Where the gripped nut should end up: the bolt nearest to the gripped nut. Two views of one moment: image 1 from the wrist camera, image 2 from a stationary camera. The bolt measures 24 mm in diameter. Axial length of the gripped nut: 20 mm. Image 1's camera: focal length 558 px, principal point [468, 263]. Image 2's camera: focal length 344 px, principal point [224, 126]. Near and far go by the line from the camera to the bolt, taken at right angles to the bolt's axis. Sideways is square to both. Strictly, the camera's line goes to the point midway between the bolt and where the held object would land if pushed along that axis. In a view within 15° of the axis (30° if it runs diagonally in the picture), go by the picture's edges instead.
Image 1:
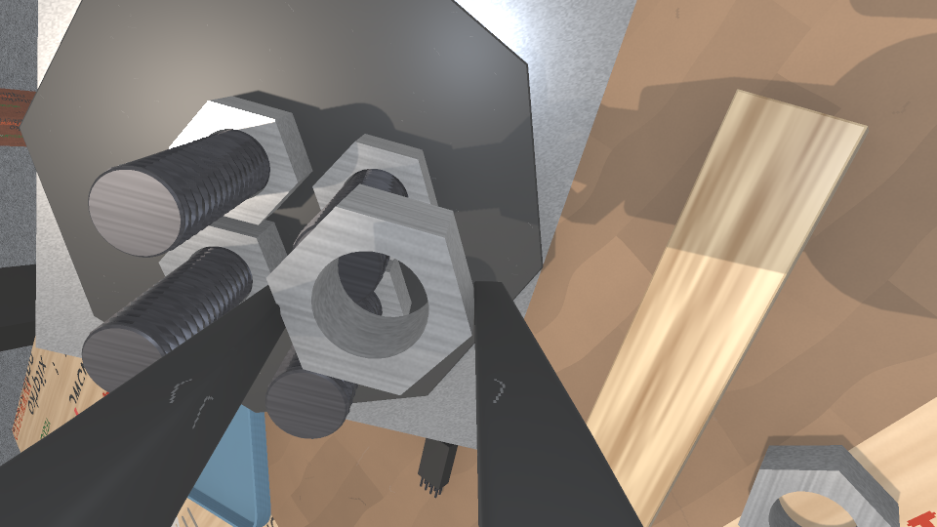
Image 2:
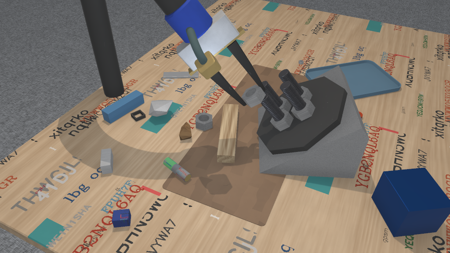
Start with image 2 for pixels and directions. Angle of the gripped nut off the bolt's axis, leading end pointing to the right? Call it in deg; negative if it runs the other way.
-3
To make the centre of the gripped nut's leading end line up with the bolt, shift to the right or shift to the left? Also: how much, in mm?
13.8 mm right
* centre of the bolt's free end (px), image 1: [336, 265]
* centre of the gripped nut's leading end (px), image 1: [388, 271]
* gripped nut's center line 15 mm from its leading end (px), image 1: [375, 296]
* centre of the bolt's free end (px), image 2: [263, 96]
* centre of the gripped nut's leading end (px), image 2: [256, 99]
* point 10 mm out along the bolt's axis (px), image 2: [260, 93]
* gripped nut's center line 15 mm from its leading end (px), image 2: [252, 94]
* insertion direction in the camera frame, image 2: [0.60, 0.63, 0.49]
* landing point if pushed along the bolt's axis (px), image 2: [257, 101]
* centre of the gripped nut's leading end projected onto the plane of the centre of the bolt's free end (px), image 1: [390, 264]
